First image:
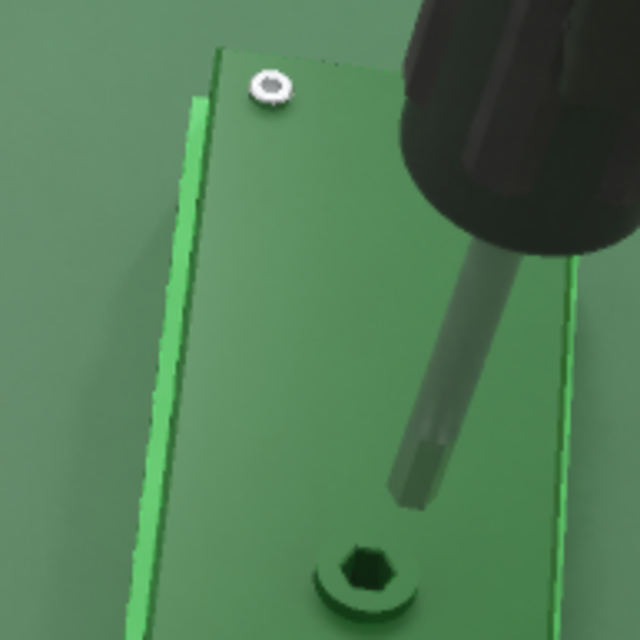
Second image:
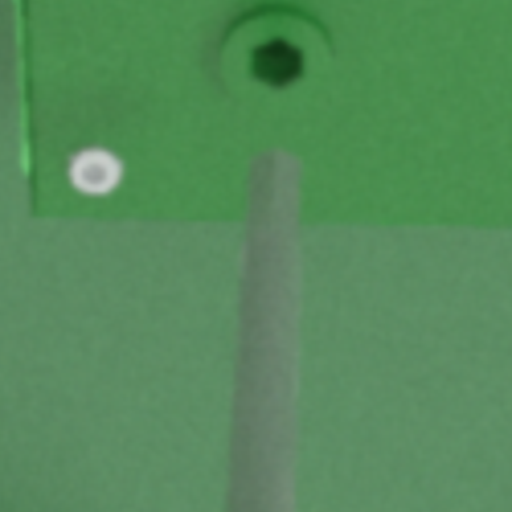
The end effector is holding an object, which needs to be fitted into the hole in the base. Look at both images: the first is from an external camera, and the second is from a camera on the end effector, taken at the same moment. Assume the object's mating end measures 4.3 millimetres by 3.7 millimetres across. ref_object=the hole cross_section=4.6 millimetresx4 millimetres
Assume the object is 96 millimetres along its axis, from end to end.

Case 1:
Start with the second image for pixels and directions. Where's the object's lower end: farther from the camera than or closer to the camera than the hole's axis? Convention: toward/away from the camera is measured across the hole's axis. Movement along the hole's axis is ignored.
farther
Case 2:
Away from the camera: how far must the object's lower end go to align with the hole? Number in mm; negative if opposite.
-2.2
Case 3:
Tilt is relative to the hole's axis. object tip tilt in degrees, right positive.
2
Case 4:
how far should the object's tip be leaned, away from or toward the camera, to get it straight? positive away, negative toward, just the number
+5°
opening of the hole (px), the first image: [367, 569]
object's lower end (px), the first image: [410, 492]
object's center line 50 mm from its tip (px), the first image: [542, 117]
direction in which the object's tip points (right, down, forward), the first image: [-0.08, 0.66, 0.74]
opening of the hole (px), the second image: [276, 64]
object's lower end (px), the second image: [275, 168]
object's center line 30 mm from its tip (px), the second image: [262, 450]
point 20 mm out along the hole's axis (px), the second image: [277, 204]
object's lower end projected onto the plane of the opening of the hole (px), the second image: [274, 90]
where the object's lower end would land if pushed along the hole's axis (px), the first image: [394, 573]
